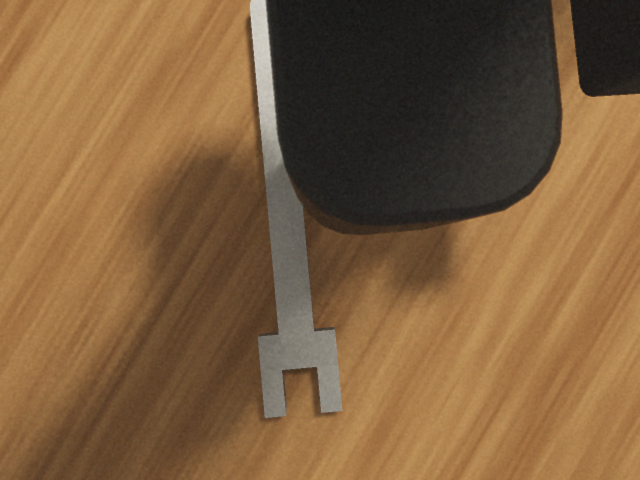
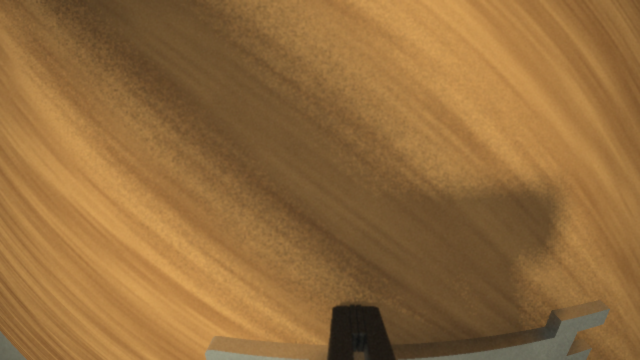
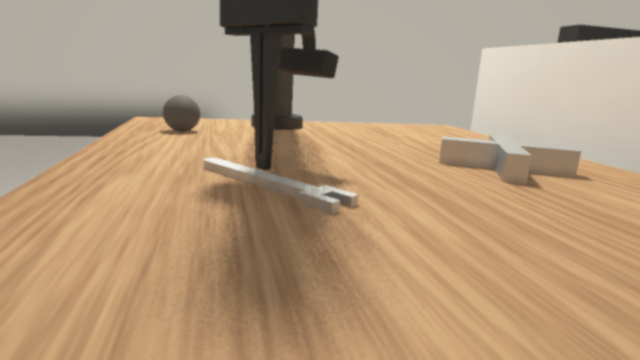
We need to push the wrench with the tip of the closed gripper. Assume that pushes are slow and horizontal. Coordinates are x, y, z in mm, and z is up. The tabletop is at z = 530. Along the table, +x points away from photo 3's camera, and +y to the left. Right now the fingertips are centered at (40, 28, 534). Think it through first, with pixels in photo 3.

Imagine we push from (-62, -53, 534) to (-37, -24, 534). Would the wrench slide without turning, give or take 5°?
Center of mass: (273, 182)
Path: (359, 207) to (317, 195)
The line of the push goes through the center of mass.
That leaves almost no lever to turn it.
Answer: Yes
